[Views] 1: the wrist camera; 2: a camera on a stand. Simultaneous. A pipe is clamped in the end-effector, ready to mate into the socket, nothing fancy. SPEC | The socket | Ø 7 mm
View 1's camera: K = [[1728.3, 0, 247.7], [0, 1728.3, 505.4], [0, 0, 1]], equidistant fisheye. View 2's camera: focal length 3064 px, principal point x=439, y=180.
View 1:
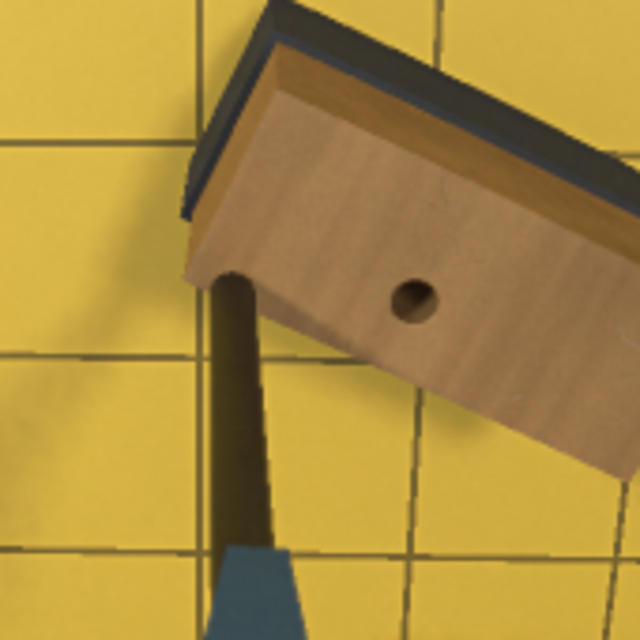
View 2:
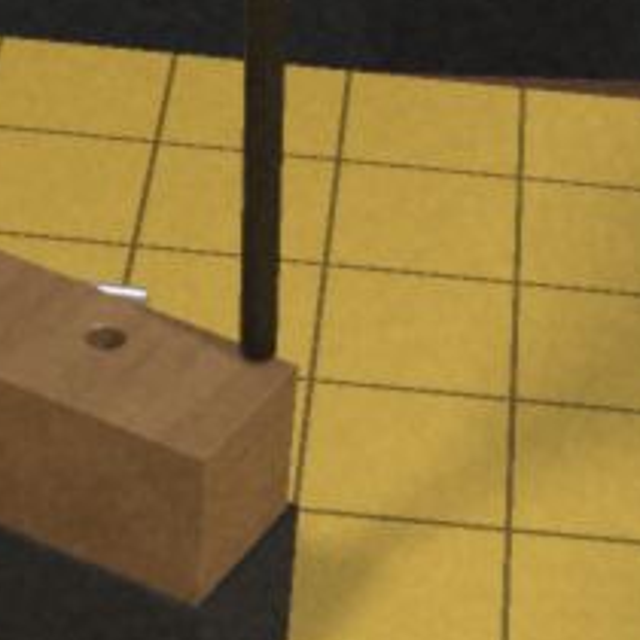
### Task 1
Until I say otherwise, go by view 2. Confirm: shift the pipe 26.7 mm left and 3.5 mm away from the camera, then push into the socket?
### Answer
Not yet. Swing the pipe's rear end 2° right, pivoting on its tip. Then make that move, and slide it straight in.
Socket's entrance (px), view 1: x=414, y=303
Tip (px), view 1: x=232, y=293
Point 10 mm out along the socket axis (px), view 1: x=420, y=328
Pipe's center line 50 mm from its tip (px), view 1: x=237, y=430
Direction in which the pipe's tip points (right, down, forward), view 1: [-0.02, -0.44, 0.90]
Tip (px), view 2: x=258, y=349
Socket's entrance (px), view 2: x=106, y=336
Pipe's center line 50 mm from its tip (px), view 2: x=263, y=112
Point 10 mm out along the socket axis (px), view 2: x=107, y=290
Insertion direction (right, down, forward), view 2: [-0.09, 0.83, 0.55]
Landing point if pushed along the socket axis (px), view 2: x=257, y=356
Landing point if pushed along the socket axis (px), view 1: x=232, y=290
